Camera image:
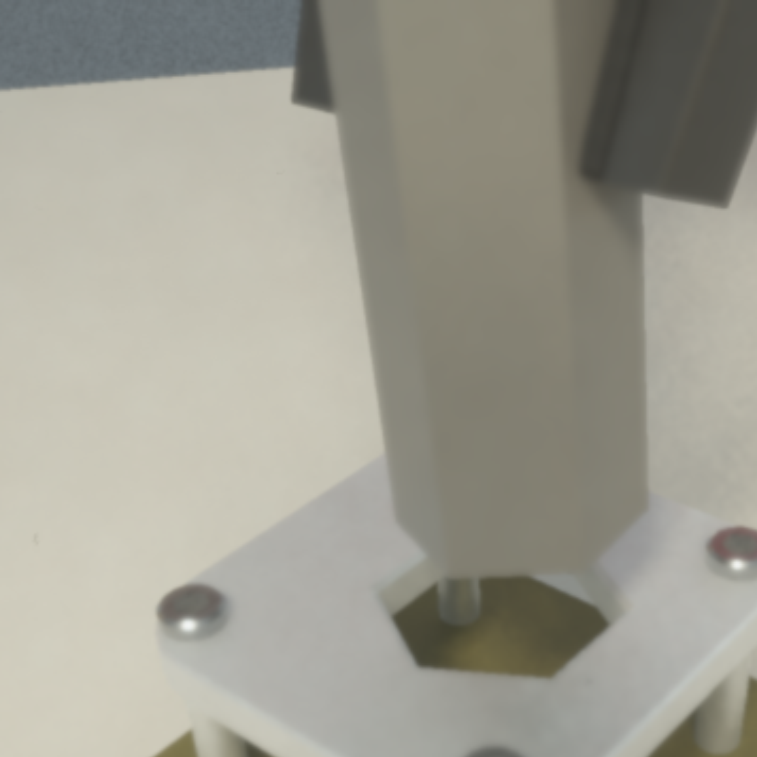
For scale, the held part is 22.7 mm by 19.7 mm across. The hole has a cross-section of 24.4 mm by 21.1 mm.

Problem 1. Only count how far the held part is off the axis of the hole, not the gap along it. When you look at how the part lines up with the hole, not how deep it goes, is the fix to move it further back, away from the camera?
Yes

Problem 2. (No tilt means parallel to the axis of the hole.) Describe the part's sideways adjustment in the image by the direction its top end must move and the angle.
Right, 4°

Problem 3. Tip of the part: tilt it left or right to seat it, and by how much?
Left by 4°

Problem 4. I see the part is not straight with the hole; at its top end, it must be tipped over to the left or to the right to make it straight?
It must be tipped to the right.

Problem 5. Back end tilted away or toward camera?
away

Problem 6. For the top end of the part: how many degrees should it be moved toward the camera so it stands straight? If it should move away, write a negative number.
+5°

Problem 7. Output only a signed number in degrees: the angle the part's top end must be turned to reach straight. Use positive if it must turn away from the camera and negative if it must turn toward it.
-5

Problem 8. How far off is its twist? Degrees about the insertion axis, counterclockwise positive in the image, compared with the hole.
+5

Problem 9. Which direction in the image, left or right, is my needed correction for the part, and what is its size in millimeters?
Left, 2.0 mm

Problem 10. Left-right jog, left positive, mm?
2.0 mm

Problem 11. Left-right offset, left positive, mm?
-2.0 mm
